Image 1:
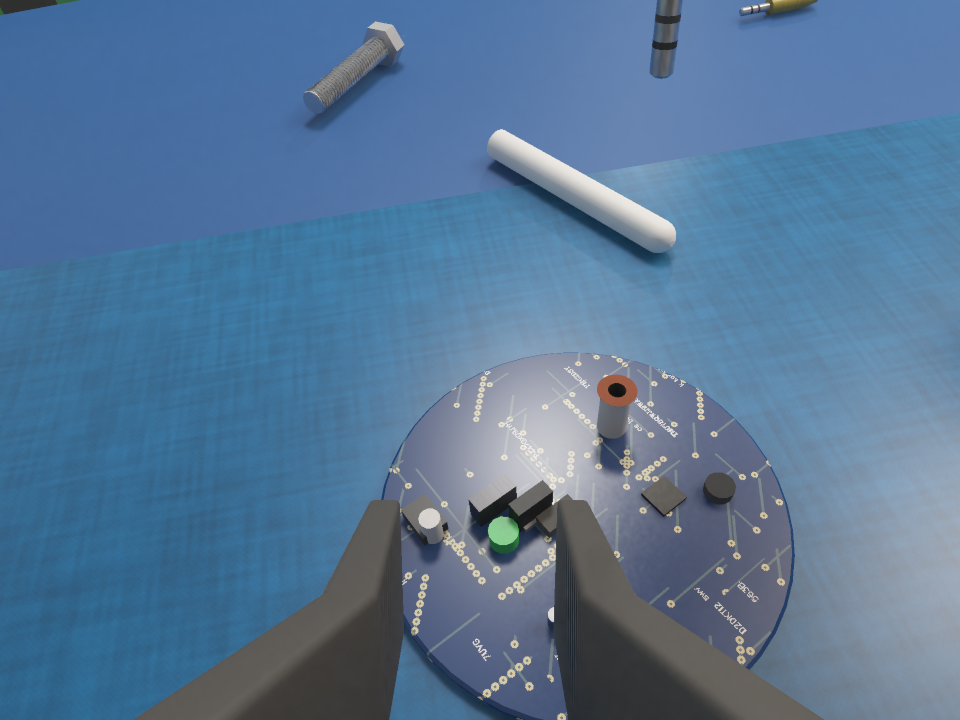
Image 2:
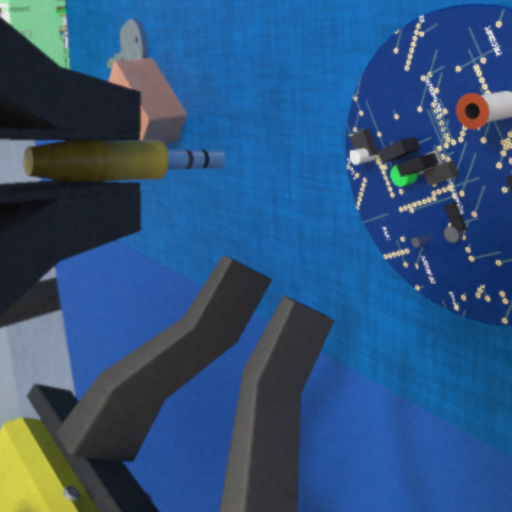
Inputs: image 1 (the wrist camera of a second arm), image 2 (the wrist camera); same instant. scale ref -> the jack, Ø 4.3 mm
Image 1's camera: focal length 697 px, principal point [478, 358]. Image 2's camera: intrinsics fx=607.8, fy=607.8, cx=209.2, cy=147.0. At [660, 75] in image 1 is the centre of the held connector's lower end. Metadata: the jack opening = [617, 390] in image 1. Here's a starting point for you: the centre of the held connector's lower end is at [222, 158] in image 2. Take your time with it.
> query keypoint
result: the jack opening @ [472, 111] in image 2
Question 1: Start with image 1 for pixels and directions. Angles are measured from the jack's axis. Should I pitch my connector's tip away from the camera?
Yes.

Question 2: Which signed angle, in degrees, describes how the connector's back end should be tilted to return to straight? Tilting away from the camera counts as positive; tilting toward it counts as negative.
-9°

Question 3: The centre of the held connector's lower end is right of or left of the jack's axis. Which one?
left

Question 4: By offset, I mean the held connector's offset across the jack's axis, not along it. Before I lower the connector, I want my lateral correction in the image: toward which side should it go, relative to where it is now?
The right.
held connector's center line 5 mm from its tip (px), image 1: [665, 40]
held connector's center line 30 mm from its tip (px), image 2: [73, 160]
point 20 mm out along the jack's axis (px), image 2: [421, 121]
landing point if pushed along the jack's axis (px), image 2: [469, 110]
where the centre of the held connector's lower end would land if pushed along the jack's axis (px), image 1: [613, 390]
